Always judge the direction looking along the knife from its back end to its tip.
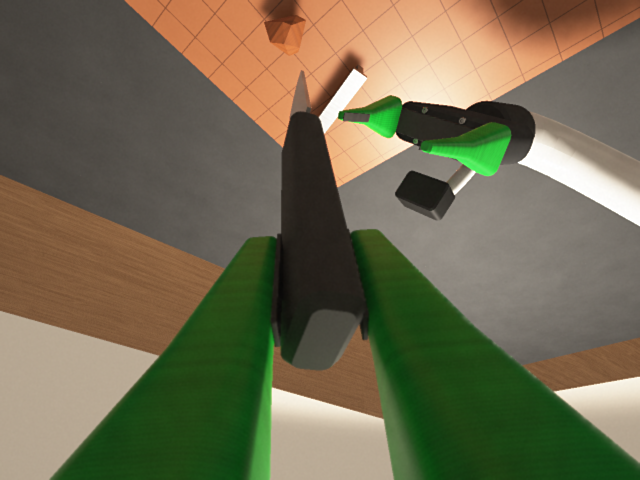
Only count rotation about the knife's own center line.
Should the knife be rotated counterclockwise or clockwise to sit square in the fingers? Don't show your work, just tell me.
Counterclockwise
